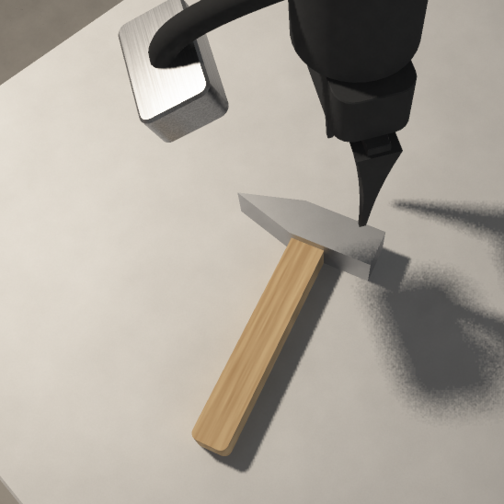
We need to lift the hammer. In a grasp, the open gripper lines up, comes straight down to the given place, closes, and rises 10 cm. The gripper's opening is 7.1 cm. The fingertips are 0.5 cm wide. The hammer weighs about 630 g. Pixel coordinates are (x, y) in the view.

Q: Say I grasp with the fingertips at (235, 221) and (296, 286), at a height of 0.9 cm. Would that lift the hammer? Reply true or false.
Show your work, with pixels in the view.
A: Way in: a finger hits the hammer at (297, 278).
Answer: false
